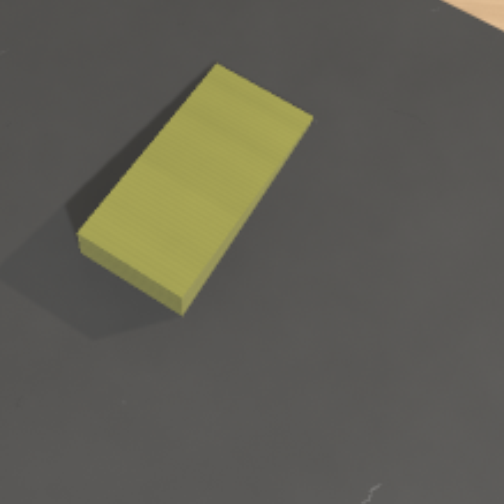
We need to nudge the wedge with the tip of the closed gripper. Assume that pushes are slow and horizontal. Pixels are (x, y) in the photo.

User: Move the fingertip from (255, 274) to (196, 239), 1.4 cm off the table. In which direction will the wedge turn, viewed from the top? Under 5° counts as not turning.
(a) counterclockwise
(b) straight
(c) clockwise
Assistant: c
